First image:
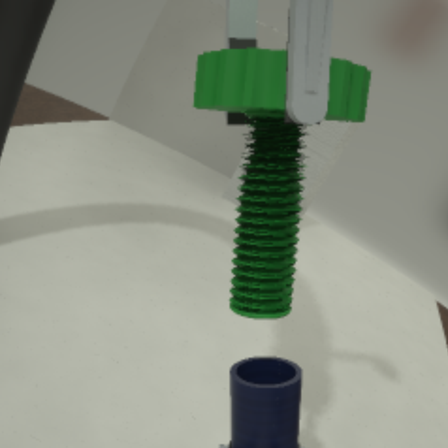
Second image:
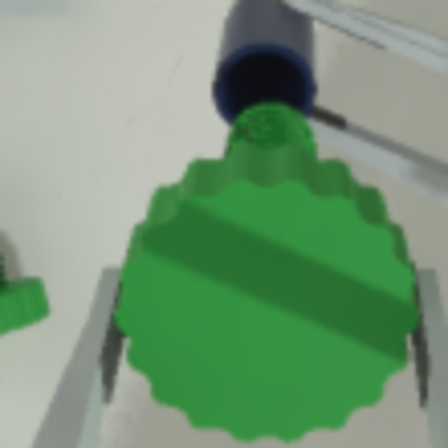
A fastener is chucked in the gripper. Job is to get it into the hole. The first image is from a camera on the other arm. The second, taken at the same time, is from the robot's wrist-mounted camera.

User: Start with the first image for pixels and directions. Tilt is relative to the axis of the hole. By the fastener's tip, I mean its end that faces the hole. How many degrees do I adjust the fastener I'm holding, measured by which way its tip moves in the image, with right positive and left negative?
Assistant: 3°
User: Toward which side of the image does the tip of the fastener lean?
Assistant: Left
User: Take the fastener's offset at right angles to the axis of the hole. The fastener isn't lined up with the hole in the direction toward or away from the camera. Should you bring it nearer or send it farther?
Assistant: Farther
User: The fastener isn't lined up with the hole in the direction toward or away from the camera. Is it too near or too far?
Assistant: Too near
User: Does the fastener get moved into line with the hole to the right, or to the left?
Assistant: right
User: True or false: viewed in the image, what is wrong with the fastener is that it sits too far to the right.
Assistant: False
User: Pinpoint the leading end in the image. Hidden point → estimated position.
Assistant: x=260, y=309
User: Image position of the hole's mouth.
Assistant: x=266, y=371
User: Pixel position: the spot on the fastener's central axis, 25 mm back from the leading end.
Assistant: x=266, y=231
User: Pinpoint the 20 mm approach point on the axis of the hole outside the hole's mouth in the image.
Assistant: x=267, y=315
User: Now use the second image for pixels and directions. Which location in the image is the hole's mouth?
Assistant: x=264, y=91
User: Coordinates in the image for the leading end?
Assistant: x=271, y=145
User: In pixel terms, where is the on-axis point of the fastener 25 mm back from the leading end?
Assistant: x=270, y=190
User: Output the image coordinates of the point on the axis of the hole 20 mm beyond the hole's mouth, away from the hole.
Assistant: x=261, y=125
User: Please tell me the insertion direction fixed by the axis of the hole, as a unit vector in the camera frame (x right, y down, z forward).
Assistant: [-0.02, -0.52, 0.86]
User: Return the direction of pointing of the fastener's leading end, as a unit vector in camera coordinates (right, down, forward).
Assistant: [-0.03, -0.47, 0.88]
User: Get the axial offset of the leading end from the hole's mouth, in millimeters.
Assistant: 23.0
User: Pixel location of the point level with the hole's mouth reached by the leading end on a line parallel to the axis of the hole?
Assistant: x=273, y=105
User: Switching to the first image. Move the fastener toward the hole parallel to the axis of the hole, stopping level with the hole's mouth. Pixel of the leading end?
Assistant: x=258, y=375
